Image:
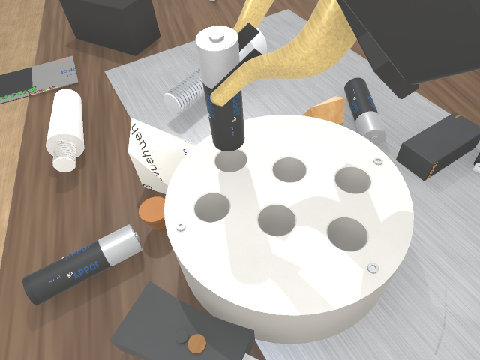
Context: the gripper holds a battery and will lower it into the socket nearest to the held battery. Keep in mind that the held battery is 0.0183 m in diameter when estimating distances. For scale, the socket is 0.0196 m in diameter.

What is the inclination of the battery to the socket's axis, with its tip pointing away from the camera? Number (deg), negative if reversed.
5
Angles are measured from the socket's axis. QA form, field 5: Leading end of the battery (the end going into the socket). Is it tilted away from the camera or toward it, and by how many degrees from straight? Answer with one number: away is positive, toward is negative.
5°
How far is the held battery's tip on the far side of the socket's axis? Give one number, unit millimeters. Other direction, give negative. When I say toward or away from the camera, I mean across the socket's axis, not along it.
-0.4
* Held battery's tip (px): (228, 139)
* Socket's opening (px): (230, 159)
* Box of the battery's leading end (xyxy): [212, 127, 244, 152]
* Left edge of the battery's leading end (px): (212, 141)
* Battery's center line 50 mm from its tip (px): (220, 67)
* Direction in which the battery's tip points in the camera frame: [0.06, 0.58, 0.81]
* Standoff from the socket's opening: 16.8 mm
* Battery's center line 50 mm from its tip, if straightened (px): (219, 61)
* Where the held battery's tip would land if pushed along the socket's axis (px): (231, 159)
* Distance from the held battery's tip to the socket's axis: 0.4 mm
